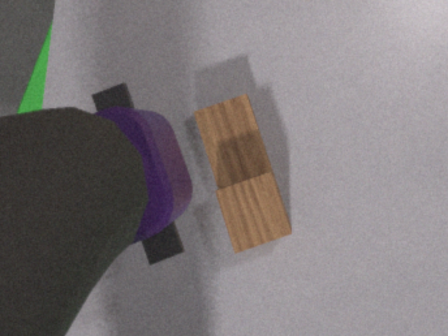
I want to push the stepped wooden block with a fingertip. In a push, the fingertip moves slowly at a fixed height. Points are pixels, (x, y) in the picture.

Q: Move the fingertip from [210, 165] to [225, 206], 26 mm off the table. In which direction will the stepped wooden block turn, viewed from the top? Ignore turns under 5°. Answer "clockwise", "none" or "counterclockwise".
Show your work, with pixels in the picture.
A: In the picture, it goes mostly down.
The center of mass is at [246, 181].
The push's line passes left of the center of mass.
Pushing down, left of the center of mass, turns it counterclockwise.
Answer: counterclockwise
